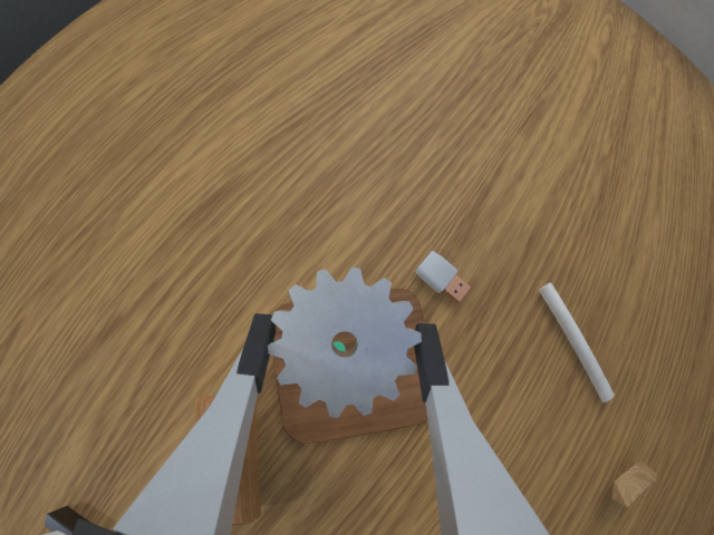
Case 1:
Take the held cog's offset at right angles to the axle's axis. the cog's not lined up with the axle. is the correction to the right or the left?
to the left

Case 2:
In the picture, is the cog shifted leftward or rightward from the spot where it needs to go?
It's shifted rightward.

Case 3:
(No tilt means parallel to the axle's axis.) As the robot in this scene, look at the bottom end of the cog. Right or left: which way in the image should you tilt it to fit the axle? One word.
left

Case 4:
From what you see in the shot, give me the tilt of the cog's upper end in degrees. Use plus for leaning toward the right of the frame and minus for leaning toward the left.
-3°

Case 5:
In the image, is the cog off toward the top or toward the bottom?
Top

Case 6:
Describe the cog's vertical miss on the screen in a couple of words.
Too far up

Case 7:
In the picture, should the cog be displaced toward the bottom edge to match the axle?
Yes

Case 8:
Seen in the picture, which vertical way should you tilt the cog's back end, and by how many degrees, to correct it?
Up, 13°

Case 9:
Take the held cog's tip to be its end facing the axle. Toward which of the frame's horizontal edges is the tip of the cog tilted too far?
Toward the top edge

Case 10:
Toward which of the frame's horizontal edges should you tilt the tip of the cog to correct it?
Toward the bottom edge
